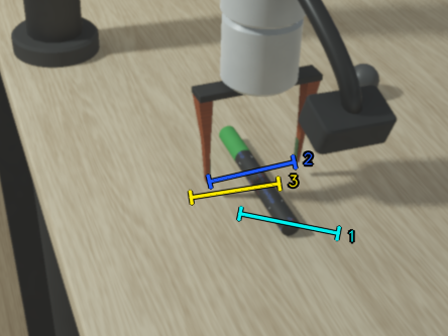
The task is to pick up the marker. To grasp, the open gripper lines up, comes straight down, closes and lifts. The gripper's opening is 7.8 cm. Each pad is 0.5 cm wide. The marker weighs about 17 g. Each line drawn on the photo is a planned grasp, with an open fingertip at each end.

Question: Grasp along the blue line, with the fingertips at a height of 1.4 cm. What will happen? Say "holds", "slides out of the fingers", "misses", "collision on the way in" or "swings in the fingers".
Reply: slides out of the fingers
